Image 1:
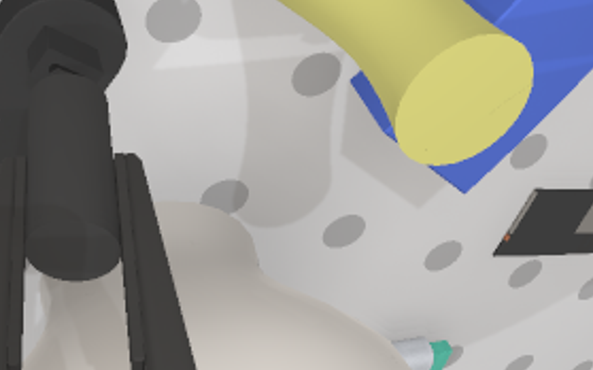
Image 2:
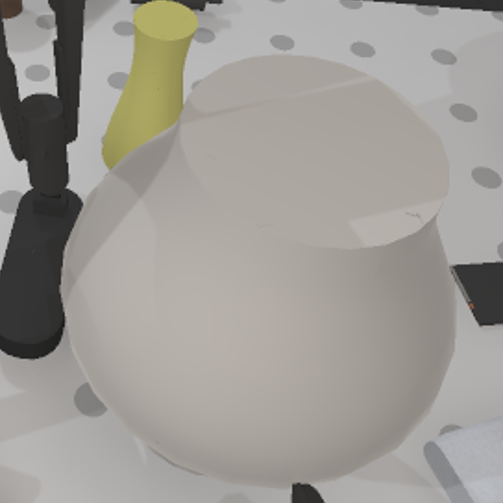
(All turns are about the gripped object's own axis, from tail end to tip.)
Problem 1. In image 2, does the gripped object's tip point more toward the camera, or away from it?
away

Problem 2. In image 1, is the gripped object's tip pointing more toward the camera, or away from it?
away

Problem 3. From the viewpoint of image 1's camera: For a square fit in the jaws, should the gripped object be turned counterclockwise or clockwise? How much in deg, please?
counterclockwise, 30°
